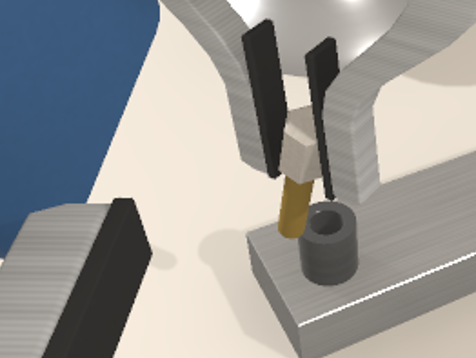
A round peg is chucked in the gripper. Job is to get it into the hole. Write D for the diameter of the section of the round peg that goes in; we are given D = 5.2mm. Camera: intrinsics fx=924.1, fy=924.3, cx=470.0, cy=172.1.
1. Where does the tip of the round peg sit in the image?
[291, 227]
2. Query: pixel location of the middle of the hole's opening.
[326, 221]
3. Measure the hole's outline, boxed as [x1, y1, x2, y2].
[309, 209, 343, 234]
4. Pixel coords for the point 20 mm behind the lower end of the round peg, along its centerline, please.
[301, 170]
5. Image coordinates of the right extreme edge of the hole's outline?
[343, 220]
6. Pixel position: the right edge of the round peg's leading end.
[304, 226]
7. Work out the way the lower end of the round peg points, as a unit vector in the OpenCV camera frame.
[-0.24, 0.55, 0.80]
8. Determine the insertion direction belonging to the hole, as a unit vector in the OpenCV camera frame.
[-0.05, 0.73, 0.68]
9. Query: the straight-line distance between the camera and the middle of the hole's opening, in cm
19.3 cm
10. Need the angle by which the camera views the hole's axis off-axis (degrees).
44
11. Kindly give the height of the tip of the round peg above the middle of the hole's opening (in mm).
7.6
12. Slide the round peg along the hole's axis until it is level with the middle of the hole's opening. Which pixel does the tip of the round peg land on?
[294, 253]
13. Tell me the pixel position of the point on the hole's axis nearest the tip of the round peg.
[324, 195]
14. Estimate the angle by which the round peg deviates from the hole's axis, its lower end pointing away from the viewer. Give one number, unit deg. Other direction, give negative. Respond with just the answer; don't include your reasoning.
14
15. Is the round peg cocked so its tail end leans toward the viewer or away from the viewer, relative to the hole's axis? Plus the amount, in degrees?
14° toward
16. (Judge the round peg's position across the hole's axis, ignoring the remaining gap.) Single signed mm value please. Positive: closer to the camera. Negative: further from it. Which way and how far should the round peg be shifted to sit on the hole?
-7.7
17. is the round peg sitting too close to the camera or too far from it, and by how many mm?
too close to the camera, 7.7 mm
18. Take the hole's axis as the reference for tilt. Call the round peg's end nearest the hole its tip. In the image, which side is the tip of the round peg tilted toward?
Left
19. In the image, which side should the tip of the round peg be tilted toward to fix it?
Right
